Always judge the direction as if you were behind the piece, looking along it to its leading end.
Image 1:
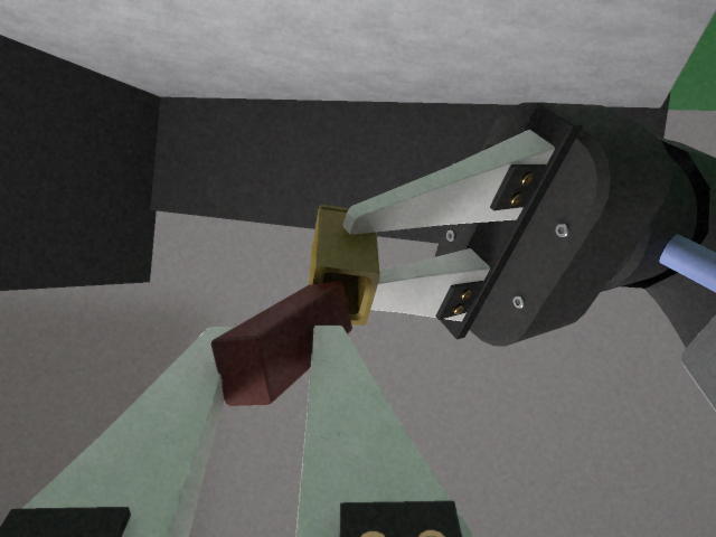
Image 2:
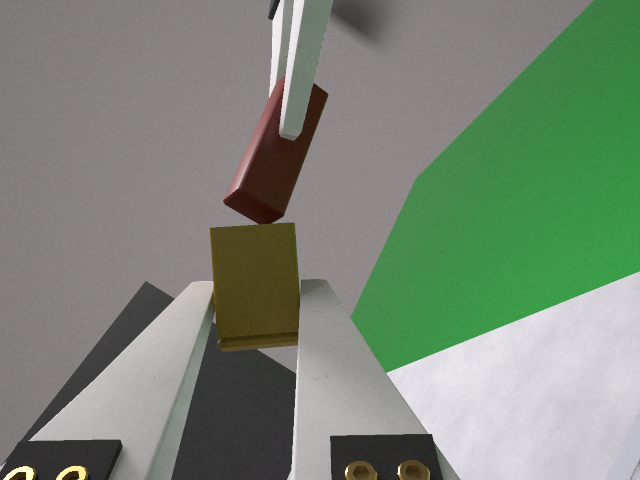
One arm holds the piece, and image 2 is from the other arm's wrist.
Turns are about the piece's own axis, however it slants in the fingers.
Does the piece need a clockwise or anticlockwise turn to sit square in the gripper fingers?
clockwise
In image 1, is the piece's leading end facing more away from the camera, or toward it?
away
